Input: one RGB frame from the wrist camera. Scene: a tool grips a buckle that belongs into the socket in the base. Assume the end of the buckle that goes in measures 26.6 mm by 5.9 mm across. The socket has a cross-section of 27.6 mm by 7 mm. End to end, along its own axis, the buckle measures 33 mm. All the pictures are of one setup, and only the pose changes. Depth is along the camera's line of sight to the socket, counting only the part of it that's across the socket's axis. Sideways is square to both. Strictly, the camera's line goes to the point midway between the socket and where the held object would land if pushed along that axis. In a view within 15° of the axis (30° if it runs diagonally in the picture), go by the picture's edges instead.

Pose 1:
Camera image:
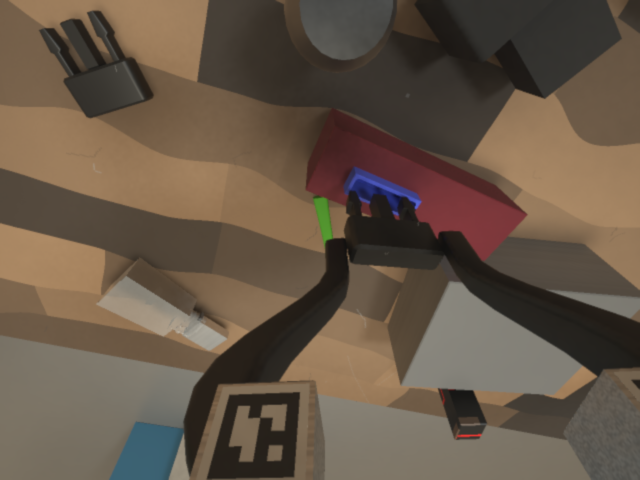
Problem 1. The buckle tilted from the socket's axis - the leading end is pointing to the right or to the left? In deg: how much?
Left, 0.4°
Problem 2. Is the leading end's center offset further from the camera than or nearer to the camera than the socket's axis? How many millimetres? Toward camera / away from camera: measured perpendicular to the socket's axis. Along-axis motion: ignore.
Nearer, 1.7 mm
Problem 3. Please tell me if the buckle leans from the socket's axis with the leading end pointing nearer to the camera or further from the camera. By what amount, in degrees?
Nearer, 8.7°
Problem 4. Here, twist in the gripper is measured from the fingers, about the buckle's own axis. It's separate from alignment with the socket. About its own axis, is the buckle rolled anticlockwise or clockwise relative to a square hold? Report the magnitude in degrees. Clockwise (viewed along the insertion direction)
Clockwise, 15.3°
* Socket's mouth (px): (383, 198)
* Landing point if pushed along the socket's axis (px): (376, 196)
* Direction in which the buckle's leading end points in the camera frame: [-0.07, -0.68, 0.73]

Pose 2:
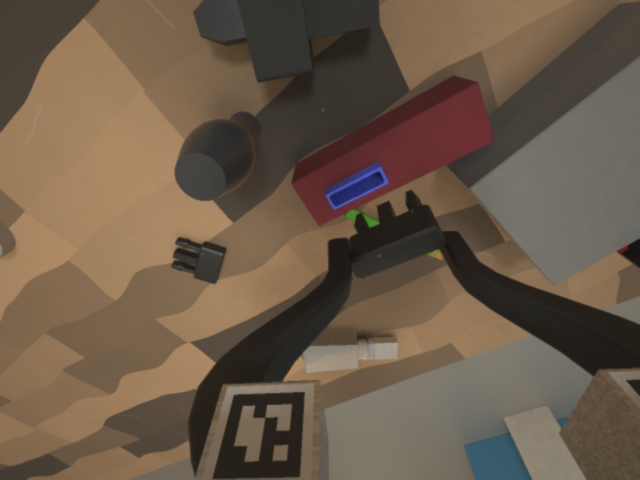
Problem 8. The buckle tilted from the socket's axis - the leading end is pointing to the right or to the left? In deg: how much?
Right, 3.5°
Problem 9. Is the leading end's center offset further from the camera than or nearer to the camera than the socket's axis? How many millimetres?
Nearer, 1.6 mm
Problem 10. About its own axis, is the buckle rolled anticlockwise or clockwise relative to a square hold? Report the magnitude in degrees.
Anticlockwise, 25.3°
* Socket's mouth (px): (356, 189)
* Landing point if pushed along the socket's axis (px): (375, 180)
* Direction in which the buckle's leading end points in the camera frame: [0.08, -0.54, 0.84]

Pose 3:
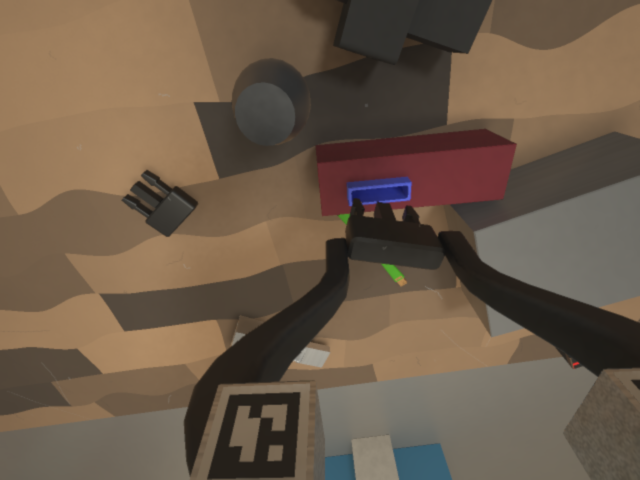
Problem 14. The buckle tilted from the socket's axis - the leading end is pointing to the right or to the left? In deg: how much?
Right, 2.7°
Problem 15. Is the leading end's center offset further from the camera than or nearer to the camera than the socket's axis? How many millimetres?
Nearer, 7.5 mm
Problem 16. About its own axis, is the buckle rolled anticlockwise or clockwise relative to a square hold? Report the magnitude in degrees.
Clockwise, 13.2°
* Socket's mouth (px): (379, 194)
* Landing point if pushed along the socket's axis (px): (370, 183)
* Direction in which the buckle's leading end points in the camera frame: [0.01, -0.54, 0.84]

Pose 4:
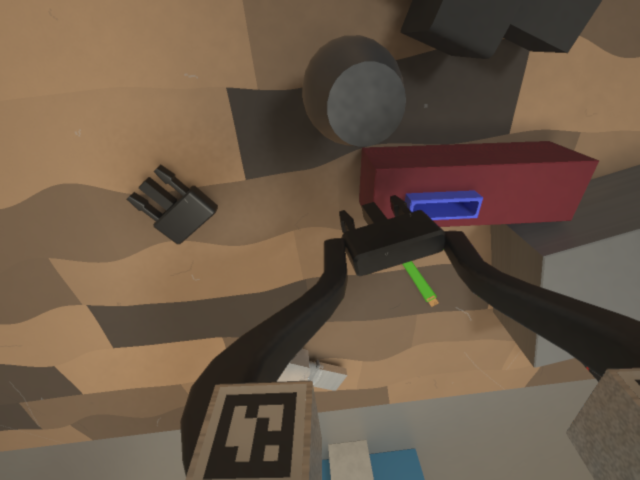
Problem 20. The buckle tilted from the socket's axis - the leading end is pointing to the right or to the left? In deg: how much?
Left, 5.6°
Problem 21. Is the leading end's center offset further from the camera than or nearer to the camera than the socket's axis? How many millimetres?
Nearer, 21.6 mm
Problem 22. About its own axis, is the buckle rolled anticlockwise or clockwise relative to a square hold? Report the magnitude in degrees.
Anticlockwise, 7.8°
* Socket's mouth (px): (445, 209)
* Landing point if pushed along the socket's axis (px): (367, 207)
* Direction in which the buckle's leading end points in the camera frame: [-0.19, -0.52, 0.83]

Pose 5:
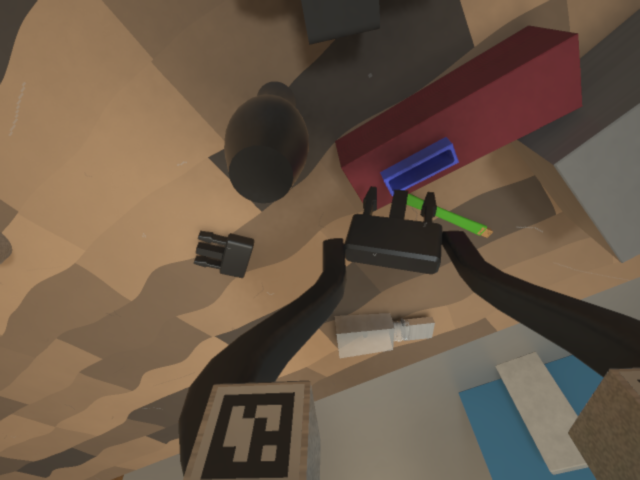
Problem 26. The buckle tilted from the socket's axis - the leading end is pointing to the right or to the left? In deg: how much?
Right, 21.7°
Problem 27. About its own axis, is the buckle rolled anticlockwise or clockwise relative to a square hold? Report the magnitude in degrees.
Anticlockwise, 0.9°
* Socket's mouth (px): (420, 171)
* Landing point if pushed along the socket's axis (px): (391, 176)
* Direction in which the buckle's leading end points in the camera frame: [0.27, -0.74, 0.62]

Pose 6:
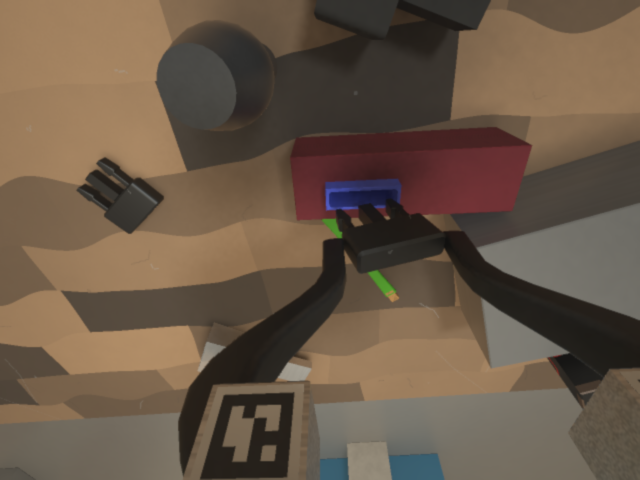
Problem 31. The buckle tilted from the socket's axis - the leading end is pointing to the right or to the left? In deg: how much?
Left, 15.7°
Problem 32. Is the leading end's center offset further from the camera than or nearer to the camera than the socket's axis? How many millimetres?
Further, 3.3 mm
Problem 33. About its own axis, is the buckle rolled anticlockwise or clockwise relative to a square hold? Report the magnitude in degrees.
Clockwise, 0.1°
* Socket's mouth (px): (363, 198)
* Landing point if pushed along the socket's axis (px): (363, 205)
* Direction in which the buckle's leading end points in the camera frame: [-0.26, -0.51, 0.82]

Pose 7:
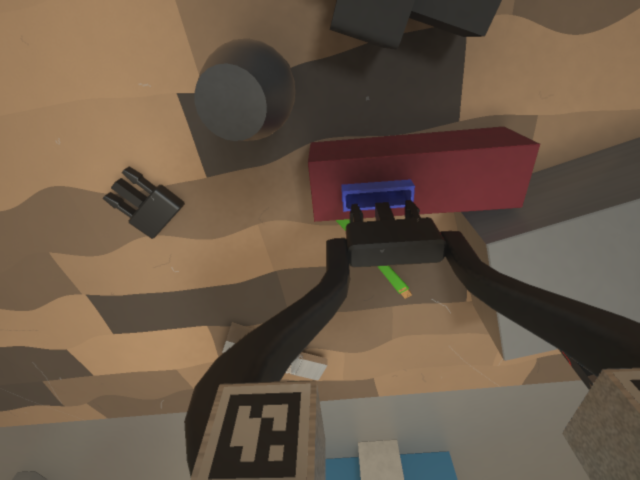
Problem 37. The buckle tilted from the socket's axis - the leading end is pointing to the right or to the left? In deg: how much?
0.0°
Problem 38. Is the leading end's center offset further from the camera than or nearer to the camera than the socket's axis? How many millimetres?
0.0 mm
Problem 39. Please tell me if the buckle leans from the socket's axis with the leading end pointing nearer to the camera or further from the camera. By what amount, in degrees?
0.0°
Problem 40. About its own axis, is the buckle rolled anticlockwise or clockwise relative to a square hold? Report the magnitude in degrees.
0.0°
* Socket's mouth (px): (378, 199)
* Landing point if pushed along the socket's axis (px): (378, 199)
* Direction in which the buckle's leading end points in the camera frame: [0.01, -0.54, 0.84]
